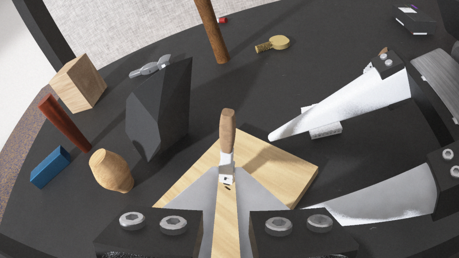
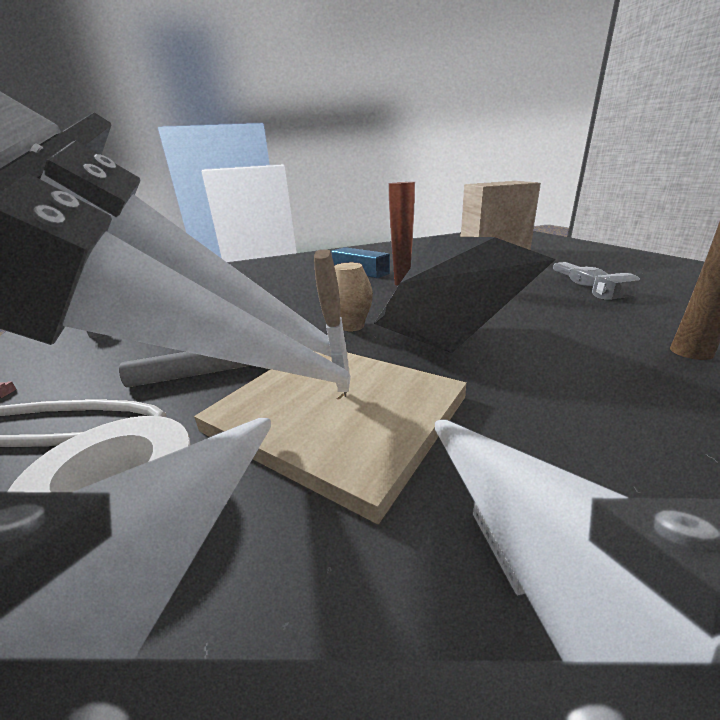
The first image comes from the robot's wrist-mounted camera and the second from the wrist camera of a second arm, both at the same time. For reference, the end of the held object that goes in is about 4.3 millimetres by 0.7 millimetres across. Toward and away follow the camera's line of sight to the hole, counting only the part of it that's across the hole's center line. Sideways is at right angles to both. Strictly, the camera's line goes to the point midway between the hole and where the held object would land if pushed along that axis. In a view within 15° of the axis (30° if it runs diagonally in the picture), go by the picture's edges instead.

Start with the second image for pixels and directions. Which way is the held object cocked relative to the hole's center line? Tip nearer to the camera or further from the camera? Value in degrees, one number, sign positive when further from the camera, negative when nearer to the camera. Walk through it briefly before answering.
If it were straight, the held object would be seen about 57° from end-on
It's seen about 39° from end-on
Its rear end leans 57 - 39 = 18° nearer to the camera, so its tip points further from the camera
Answer: 18
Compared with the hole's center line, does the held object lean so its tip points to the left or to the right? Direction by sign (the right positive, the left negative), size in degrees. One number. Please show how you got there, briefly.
Tip at [345, 393]
50 mm back along its center line: [329, 299]
If it were straight, that would be at [335, 279]
The difference has a component of 7.4 px to the left
At about 2.85 px/mm, that's 7.4 / 2.85 = 2.6 mm
Its rear end leans asin(2.6 / 50) = 3° that way, so its tip points to the right
Answer: 3
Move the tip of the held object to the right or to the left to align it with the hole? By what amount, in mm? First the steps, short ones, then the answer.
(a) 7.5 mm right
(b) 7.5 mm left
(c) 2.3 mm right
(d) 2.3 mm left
Tip at [345, 393], hole at [340, 396]
Gap along the axis ≈ 0.7 mm
Pushed straight in, it lands at [346, 394]
Its miss has a component of 5.2 px to the right
Scale that way ≈ 2.31 px/mm
Offset = 5.2 / 2.31 = 2.3 mm
Answer: d
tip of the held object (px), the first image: [226, 184]
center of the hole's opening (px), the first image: [227, 187]
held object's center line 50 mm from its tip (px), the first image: [227, 137]
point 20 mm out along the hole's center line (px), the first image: [217, 171]
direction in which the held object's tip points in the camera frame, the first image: [-0.02, 0.64, 0.77]
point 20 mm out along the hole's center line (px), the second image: [336, 355]
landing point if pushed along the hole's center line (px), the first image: [226, 185]
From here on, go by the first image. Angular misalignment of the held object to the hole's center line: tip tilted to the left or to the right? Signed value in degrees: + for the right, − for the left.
-13
